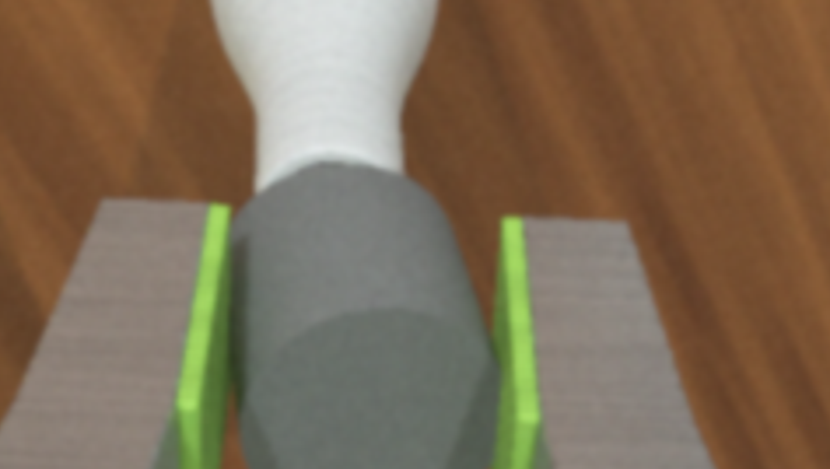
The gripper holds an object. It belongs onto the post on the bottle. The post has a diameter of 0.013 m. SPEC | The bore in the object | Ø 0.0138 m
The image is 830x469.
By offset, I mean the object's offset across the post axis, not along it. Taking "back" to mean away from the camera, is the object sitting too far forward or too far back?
too far forward
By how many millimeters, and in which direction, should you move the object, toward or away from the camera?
4.0 mm away from the camera
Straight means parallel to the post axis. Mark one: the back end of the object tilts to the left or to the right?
right
